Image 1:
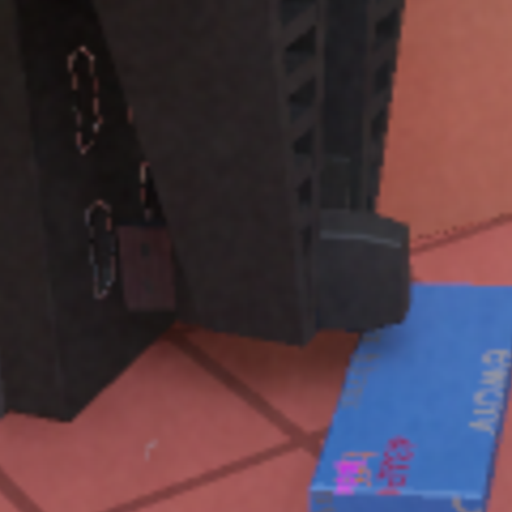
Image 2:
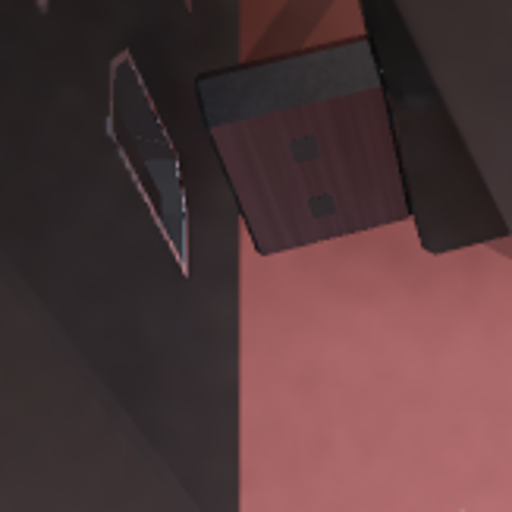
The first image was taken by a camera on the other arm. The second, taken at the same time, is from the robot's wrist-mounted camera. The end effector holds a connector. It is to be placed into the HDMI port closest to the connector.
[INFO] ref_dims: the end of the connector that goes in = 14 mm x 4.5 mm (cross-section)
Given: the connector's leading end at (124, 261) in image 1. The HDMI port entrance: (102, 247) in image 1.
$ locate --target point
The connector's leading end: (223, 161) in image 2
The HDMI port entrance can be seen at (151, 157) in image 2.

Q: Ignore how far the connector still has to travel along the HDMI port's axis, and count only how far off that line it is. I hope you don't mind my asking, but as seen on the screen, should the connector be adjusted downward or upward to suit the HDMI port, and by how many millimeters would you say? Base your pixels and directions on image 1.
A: Upward, 1.5 mm
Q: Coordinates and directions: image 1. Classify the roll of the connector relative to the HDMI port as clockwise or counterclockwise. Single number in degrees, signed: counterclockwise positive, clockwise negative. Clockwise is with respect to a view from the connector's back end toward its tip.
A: -1
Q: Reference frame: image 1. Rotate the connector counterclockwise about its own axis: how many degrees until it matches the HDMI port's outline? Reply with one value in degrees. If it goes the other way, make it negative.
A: 1
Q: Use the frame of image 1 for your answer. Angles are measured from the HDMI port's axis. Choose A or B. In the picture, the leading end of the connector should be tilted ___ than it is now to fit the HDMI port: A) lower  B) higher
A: B
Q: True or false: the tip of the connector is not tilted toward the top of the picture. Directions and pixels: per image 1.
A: True
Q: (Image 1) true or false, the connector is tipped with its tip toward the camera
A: true
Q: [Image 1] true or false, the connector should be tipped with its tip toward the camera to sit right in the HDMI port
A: false
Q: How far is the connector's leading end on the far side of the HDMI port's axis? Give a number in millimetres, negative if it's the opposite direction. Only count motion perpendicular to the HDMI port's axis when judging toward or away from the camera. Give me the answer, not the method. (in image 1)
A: 1.8
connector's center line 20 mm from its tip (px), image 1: (249, 266)
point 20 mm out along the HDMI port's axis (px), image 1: (216, 266)
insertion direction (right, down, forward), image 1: [-0.90, -0.13, 0.41]
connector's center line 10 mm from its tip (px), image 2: (408, 115)
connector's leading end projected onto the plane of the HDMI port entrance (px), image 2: (162, 164)
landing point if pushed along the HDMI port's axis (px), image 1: (106, 258)
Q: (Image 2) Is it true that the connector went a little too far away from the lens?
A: Yes
